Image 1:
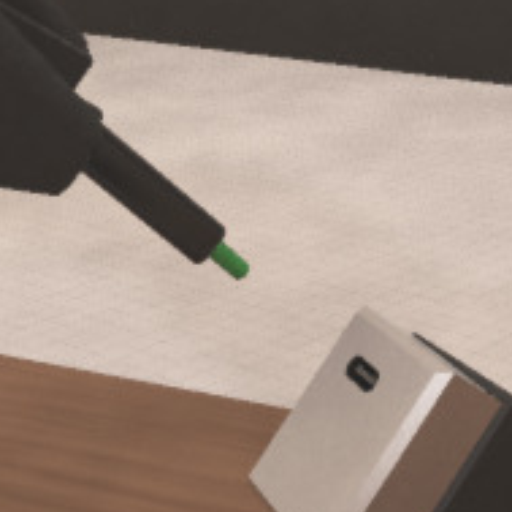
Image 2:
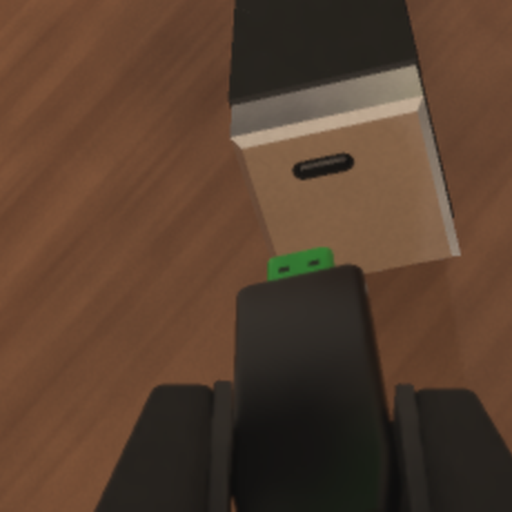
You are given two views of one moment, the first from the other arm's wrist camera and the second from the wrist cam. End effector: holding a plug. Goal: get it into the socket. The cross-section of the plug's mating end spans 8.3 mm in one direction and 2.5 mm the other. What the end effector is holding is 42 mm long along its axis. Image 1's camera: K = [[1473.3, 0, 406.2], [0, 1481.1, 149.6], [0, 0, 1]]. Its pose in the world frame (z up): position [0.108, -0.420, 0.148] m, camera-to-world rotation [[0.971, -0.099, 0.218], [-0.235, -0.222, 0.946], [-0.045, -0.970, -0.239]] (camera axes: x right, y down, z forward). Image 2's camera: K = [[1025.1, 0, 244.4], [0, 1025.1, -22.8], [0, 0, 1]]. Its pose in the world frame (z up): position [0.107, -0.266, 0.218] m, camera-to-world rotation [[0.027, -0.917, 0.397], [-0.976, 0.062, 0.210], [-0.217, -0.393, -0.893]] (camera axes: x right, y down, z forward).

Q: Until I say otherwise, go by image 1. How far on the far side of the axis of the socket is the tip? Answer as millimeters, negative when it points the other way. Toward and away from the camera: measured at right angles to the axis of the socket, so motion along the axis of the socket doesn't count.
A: +3
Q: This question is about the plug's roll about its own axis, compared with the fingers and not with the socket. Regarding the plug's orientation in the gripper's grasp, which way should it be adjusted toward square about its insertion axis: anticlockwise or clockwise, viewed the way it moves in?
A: Clockwise
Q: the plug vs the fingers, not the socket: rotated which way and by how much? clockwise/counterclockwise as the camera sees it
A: counterclockwise, 14.5°
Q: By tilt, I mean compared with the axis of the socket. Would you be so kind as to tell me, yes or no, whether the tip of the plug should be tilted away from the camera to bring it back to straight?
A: No
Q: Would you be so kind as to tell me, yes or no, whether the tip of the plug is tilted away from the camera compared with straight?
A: Yes
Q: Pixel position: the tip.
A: (235, 265)
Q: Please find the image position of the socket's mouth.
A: (362, 373)
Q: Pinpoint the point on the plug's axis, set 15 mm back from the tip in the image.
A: (149, 194)
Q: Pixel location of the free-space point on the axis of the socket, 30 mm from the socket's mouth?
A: (177, 261)
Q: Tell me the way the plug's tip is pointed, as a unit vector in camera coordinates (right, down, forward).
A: [0.63, 0.61, 0.48]
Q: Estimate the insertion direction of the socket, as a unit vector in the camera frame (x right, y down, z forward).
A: [0.73, 0.52, 0.45]
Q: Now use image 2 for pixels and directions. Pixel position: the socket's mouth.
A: (323, 166)
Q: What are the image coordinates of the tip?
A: (300, 259)
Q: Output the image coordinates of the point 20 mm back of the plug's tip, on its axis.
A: (307, 368)
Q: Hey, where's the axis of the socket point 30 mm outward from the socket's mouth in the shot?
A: (335, 320)
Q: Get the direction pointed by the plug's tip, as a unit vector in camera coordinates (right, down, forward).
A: [0.01, -0.31, 0.95]
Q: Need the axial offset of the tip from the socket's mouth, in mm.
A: 22
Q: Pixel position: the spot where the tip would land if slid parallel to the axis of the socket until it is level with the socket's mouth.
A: (295, 154)
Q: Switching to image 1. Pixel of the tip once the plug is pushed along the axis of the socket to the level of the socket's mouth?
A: (365, 346)
